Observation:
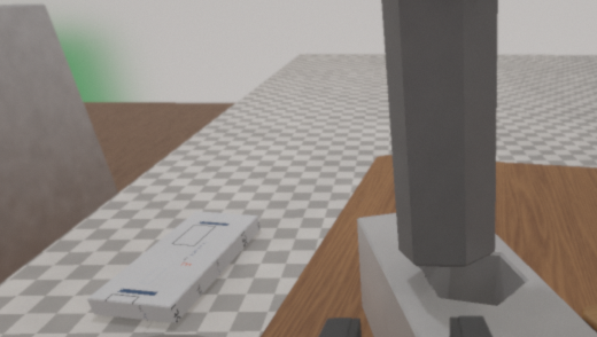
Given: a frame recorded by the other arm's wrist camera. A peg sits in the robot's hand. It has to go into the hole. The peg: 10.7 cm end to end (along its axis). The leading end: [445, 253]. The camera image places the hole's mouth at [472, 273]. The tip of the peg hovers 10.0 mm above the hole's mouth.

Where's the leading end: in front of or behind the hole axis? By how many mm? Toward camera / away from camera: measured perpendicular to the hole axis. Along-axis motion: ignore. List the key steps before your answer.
Leading end at [445, 253], hole at [472, 273]
Gap along the axis ≈ 10.0 mm
Pushed straight in, it lands at [443, 278]
Its miss has a component of 7.6 px toward the viewer
Scale that way ≈ 1.57 px/mm
Offset = 7.6 / 1.57 = 4.8 mm
=> In front, 4.8 mm
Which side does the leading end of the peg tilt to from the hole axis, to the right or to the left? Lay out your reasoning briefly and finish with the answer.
Leading end at [445, 253]
50 mm back along its center line: [440, 93]
If it were straight, that would be at [457, 97]
The difference has a component of 18.7 px to the left
At about 3.52 px/mm, that's 18.7 / 3.52 = 5.3 mm
Its tail end leans asin(5.3 / 50) = 6° that way, so its leading end points to the right
=> Right
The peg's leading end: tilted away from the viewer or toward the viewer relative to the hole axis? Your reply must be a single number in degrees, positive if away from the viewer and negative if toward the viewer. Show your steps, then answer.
If it were straight, the peg would be seen about 59° from end-on
It's seen about 72° from end-on
Its tail end leans 72 - 59 = 13° away from the viewer, so its leading end points toward the viewer
=> -13
